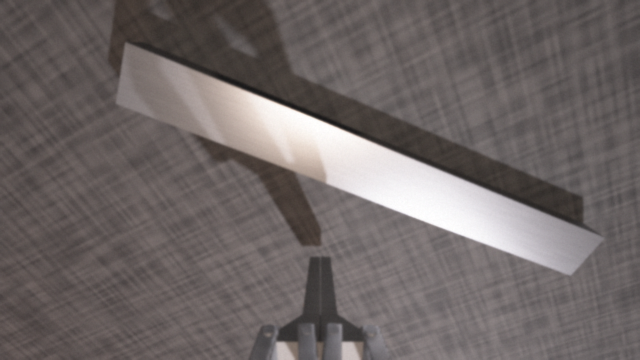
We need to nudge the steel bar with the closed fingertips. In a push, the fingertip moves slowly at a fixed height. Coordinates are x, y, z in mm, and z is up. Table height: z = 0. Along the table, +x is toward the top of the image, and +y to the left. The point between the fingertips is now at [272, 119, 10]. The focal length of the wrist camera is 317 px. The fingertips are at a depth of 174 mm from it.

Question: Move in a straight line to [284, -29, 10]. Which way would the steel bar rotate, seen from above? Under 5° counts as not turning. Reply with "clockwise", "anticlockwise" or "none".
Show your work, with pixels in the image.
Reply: The push goes from [320, 265] to [597, 247].
In the image, it goes mostly right.
The center of mass is at [379, 171].
The push's line passes below the center of mass.
Pushing right, below the center of mass, turns it counterclockwise.
Answer: anticlockwise

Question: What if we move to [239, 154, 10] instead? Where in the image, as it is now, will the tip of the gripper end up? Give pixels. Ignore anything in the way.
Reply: [261, 311]

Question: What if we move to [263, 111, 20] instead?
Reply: [334, 290]
